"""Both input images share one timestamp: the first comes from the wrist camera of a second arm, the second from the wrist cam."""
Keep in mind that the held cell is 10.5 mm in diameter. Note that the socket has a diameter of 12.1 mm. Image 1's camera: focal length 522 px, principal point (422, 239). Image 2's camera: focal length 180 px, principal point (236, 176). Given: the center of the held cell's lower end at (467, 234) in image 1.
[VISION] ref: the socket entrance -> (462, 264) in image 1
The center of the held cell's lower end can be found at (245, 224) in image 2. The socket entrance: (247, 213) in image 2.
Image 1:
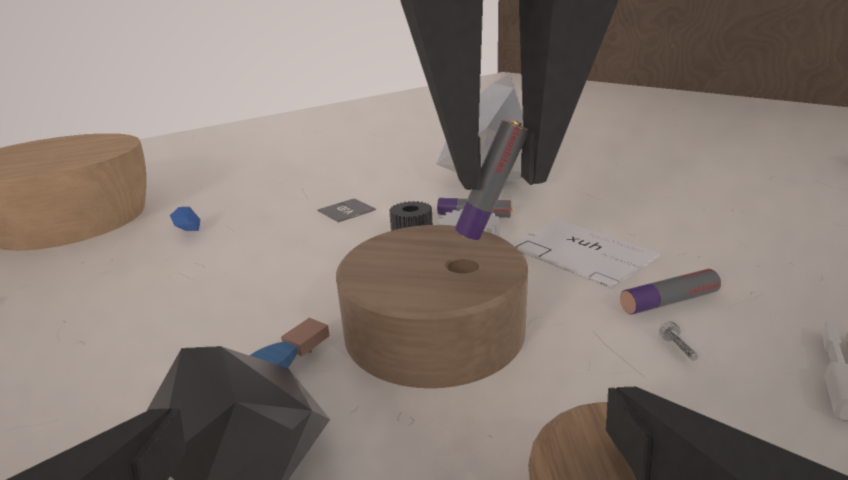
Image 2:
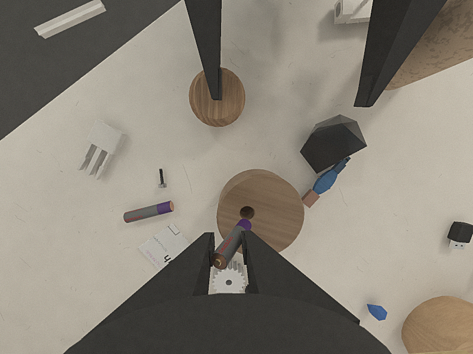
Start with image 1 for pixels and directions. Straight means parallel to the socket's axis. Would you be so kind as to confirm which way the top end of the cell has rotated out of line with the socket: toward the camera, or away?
Away
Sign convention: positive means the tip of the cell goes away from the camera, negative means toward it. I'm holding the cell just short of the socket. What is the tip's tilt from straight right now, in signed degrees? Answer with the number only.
-7
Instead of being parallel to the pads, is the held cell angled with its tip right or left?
left
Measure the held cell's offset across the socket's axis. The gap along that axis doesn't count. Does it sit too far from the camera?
Yes.
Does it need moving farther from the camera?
No.
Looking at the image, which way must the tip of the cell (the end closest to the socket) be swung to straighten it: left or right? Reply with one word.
right
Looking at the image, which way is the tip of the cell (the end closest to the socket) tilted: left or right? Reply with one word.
left
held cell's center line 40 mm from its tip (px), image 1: (511, 135)
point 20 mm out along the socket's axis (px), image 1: (462, 216)
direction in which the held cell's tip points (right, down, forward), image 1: [-0.36, 0.87, 0.33]
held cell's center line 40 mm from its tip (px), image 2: (221, 257)
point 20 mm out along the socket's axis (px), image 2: (250, 224)
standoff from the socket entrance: 10 mm
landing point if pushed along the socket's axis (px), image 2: (244, 219)
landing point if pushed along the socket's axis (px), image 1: (467, 258)
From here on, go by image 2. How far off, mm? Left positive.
3 mm
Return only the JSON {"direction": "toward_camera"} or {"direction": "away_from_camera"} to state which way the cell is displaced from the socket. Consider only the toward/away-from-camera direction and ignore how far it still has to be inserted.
{"direction": "away_from_camera"}
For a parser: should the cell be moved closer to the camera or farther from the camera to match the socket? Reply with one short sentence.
It should be moved closer to the camera.
